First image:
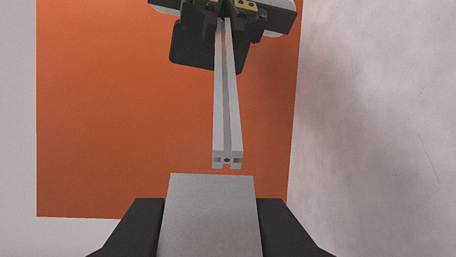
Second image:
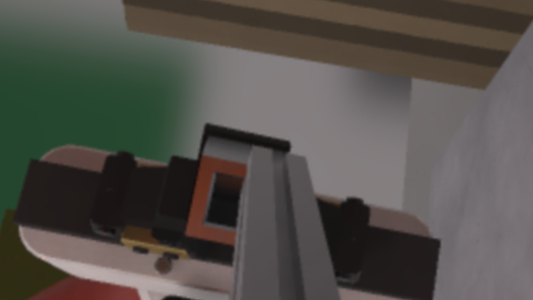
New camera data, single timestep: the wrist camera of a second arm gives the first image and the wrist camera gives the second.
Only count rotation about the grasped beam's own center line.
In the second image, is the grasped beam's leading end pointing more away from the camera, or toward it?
away

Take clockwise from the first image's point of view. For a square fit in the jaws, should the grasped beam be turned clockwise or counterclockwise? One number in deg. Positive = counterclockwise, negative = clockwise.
-12
